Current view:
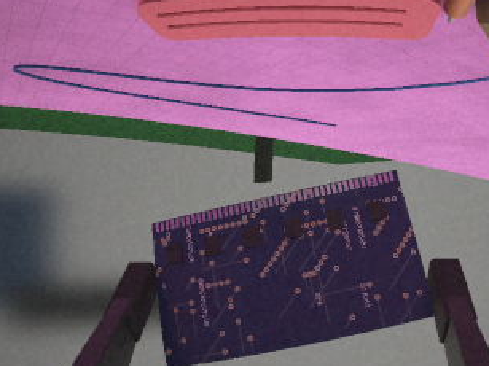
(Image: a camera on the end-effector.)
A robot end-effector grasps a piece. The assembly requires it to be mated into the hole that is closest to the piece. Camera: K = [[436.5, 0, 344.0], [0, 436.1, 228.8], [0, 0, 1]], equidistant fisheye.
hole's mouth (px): (280, 21)
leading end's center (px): (270, 196)
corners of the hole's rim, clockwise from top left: (170, 26), (397, 23), (397, 25), (172, 28)
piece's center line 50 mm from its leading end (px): (297, 342)
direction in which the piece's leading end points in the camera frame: [-0.21, -0.92, 0.32]
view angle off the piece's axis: 65°
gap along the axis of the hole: 65 mm
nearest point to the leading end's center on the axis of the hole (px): (270, 196)
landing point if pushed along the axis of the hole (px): (280, 21)

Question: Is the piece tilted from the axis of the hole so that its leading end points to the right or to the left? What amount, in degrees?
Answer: left, 10°

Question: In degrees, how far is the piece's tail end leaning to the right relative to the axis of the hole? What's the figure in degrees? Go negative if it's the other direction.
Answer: 10

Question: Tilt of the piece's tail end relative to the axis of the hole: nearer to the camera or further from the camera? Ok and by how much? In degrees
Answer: nearer, 23°

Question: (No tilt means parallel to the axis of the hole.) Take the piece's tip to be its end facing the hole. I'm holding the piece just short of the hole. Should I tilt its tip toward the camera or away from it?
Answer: Toward the camera.
